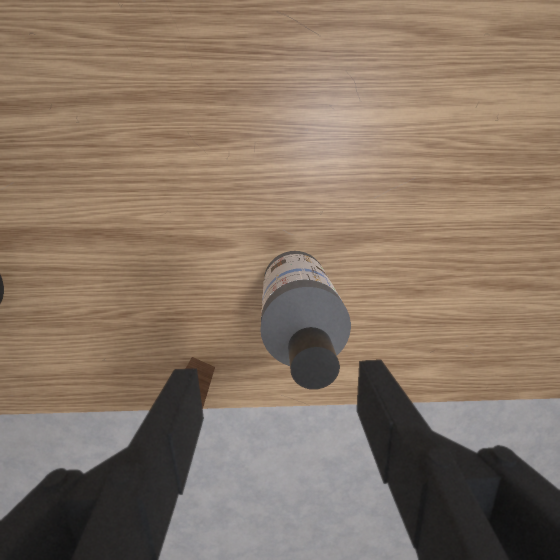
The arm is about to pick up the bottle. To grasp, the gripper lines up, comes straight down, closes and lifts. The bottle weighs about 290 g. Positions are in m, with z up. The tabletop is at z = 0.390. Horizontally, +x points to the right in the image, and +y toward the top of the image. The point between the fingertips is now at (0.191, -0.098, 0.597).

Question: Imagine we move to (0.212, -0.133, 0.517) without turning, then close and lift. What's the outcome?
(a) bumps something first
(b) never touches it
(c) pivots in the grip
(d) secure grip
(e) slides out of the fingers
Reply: d

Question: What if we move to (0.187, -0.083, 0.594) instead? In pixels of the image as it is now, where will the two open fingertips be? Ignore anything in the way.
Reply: (189, 357) and (349, 349)

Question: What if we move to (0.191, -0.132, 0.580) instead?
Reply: (215, 430) and (343, 423)

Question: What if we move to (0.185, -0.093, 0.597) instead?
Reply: (184, 384) and (343, 376)

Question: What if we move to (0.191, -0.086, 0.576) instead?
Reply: (208, 338) and (346, 332)
